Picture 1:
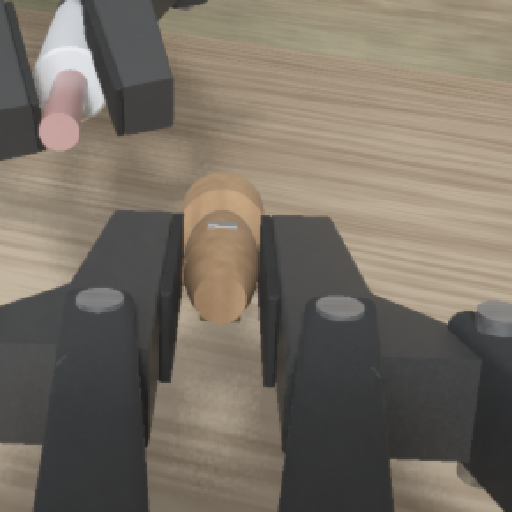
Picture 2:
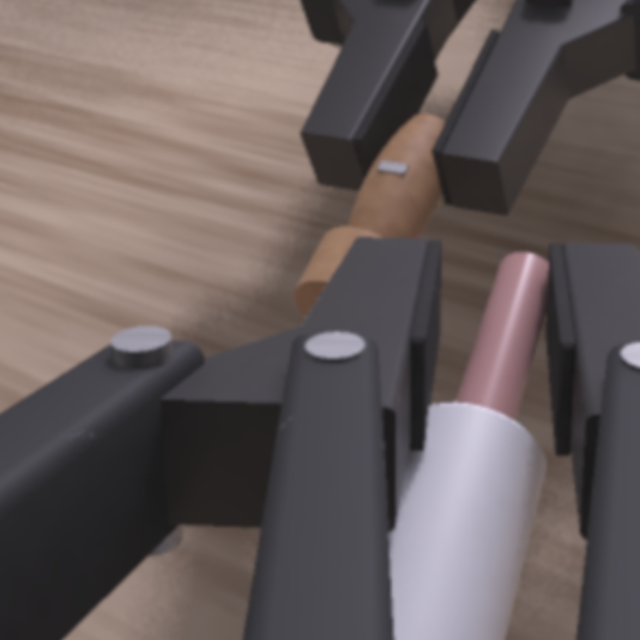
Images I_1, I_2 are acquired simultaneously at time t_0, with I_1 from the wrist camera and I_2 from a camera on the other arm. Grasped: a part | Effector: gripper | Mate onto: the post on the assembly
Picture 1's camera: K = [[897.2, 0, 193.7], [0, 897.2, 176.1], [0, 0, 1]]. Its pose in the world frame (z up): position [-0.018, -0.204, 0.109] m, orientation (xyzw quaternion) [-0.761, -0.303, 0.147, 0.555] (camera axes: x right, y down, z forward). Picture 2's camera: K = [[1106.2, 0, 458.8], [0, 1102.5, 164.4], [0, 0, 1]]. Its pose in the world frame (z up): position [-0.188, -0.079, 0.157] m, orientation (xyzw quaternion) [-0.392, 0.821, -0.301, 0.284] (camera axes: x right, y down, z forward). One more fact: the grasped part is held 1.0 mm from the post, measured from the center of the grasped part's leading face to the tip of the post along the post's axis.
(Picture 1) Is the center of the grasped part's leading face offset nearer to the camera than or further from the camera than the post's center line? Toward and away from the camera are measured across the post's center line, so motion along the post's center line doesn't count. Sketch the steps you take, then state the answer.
Picture 1: leading end at (222, 210), post at (59, 131)
Picture 2: leading end at (340, 314), post at (527, 272)
Let g be the gap along the axis, d the offset away from picture 1's camera, and s the offset to the right in picture 1
s ≈ 25.4 mm
In picture 1 it looks 5.6 mm out along the axis: 0.36 g + 0.9 d - 0.24 s = 5.6
In picture 2 it looks -11.9 mm out along the axis: 0.76 g - 0.63 d - 0.19 s = -11.9
Solving: g = 1.1 mm, d = 12.6 mm
So: Further
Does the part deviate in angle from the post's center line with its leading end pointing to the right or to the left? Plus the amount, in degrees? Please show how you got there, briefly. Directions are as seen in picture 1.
Leading end at (222, 210)
30 mm back along its center line: (220, 290)
If it were straight, that would be at (241, 311)
The difference has a component of 21.8 px to the left
At about 7.86 px/mm, that's 21.8 / 7.86 = 2.8 mm
Its back end leans asin(2.8 / 30) = 5° that way, so its leading end points to the right
So: 5° right
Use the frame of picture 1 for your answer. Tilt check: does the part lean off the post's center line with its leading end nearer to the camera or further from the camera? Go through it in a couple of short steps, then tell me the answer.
Leading end at (222, 210)
30 mm back along its center line: (220, 290)
If it were straight, that would be at (241, 311)
The difference has a component of 20.5 px nearer to the camera
At about 6.81 px/mm, that's 20.5 / 6.81 = 3.0 mm
Its back end leans asin(3.0 / 30) = 6° that way, so its leading end points further from the camera
So: Further
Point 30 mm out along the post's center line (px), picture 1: (37, 219)
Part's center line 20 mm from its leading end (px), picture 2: (399, 196)
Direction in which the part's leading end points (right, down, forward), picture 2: [-0.33, 0.72, -0.61]
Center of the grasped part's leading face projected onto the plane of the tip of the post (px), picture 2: (337, 320)
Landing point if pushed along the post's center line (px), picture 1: (222, 207)
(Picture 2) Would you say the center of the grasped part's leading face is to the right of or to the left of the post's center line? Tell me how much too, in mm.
18.6 mm left
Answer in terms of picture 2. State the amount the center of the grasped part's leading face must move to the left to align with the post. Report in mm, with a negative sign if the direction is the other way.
-18.6
